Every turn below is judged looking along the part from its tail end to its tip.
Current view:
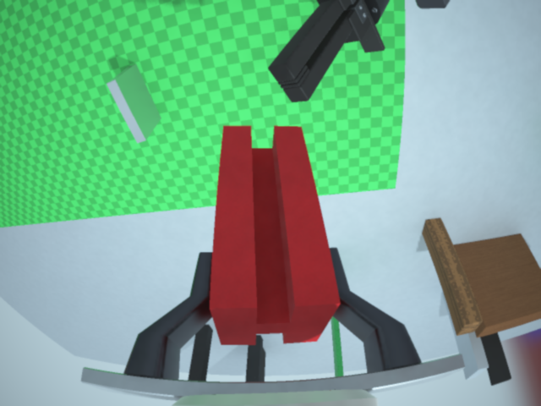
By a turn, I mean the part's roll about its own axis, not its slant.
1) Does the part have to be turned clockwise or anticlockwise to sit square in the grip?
Anticlockwise
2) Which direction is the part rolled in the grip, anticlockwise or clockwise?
Clockwise
